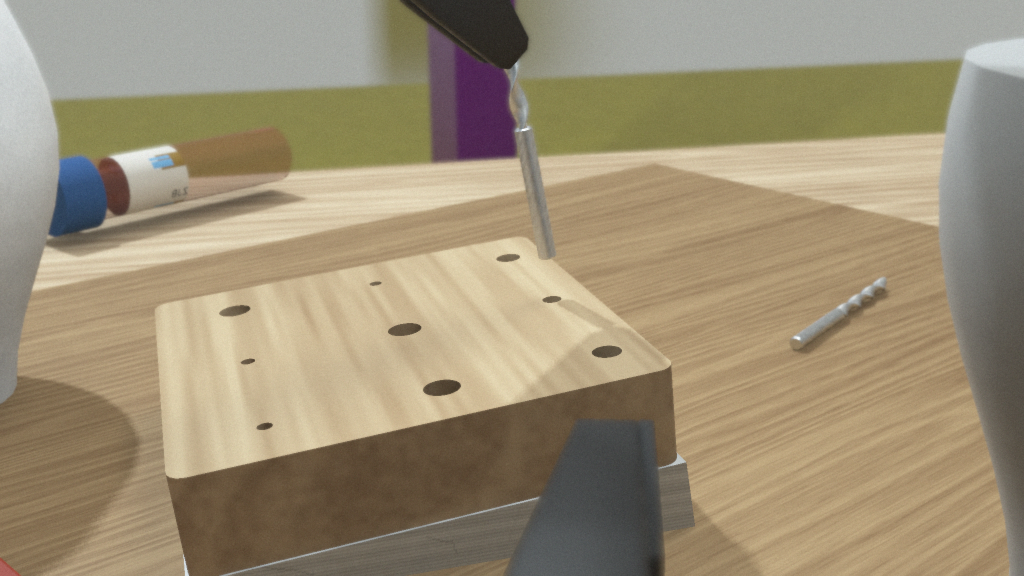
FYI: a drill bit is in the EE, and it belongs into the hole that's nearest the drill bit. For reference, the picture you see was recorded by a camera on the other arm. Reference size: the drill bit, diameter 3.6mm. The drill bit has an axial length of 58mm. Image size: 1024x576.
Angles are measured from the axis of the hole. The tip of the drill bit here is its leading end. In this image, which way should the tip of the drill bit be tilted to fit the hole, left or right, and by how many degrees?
Left, 5.1 degrees
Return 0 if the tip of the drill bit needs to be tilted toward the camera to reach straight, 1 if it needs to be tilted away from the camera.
1
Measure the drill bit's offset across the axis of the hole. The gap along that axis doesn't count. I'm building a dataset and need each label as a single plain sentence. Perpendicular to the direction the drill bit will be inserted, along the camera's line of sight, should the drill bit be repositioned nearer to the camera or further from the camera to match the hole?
It should be repositioned nearer to the camera.
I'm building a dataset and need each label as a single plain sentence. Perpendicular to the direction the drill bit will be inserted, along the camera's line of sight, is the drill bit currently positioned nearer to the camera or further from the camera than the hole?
It is positioned further from the camera.
